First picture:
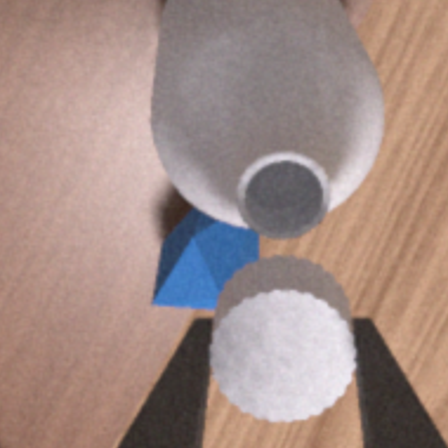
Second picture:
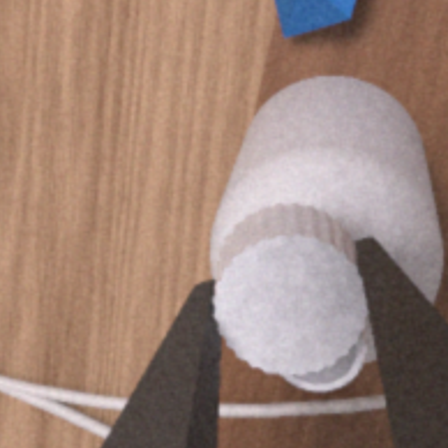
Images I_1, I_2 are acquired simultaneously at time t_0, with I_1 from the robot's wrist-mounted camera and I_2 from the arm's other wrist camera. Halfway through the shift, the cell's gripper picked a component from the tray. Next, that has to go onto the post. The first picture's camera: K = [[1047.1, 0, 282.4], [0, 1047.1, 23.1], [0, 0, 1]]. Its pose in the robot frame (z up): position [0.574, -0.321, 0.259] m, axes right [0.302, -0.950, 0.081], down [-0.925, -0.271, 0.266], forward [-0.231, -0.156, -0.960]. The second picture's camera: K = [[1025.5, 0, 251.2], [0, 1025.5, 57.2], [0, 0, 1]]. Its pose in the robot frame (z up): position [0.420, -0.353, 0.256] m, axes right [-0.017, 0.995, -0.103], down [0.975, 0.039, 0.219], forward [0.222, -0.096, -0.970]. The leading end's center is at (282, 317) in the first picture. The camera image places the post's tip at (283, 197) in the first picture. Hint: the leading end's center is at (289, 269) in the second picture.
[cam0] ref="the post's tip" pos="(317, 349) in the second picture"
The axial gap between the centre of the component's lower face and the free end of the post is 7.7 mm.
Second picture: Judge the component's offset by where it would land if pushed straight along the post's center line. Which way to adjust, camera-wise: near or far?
Far.
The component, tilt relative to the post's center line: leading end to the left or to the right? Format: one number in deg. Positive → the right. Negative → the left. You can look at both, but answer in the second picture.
-5
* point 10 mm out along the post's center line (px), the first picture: (289, 223)
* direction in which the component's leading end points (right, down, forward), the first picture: [0.00, -0.22, 0.97]
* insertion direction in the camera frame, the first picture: [-0.08, -0.27, 0.96]
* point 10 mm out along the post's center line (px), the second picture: (315, 379)
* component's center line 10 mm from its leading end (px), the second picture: (290, 299)
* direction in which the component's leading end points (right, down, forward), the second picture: [0.01, -0.24, 0.97]
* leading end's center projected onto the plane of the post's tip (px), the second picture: (292, 250)
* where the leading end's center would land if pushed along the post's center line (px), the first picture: (279, 293)
